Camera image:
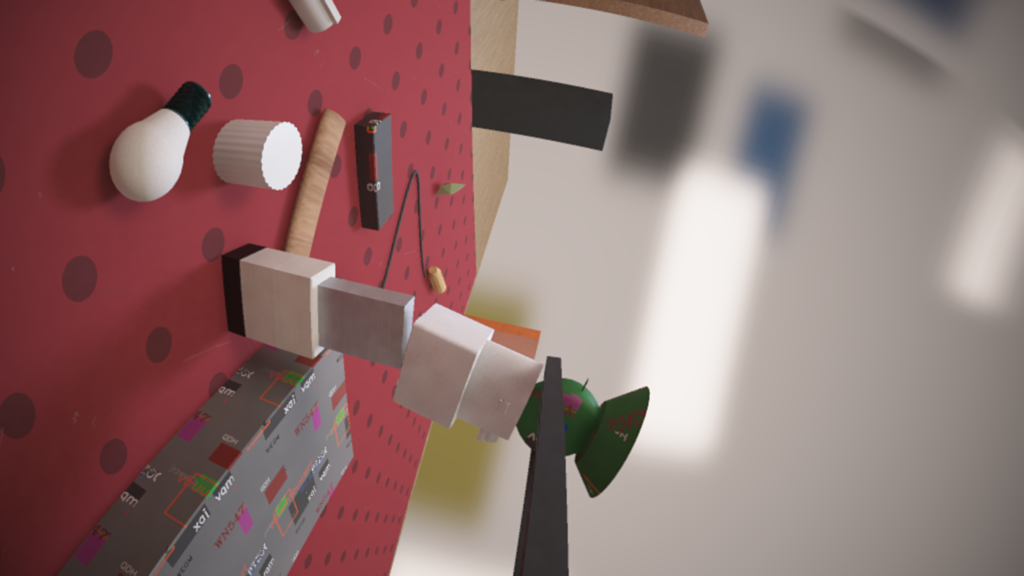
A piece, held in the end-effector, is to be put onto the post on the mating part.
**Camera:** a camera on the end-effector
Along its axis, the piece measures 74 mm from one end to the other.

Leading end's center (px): (413, 352)
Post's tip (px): (407, 333)
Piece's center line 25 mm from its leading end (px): (480, 384)
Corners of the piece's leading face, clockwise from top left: (413, 322), (436, 301), (414, 377), (391, 402)
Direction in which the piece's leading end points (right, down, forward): [-0.91, -0.40, 0.11]
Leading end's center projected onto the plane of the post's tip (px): (403, 350)
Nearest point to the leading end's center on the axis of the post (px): (417, 335)
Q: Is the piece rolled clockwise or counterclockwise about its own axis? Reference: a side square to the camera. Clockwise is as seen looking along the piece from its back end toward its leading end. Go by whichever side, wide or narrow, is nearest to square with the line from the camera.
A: Counterclockwise
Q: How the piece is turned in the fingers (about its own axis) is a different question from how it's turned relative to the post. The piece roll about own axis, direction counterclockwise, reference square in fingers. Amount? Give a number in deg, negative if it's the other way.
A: -1
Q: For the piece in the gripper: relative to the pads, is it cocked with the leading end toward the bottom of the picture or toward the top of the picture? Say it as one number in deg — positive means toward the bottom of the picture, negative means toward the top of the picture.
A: -14
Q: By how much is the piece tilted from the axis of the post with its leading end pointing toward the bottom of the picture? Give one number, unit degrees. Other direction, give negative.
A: -12
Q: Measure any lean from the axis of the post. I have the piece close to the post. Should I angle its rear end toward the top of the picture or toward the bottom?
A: Top
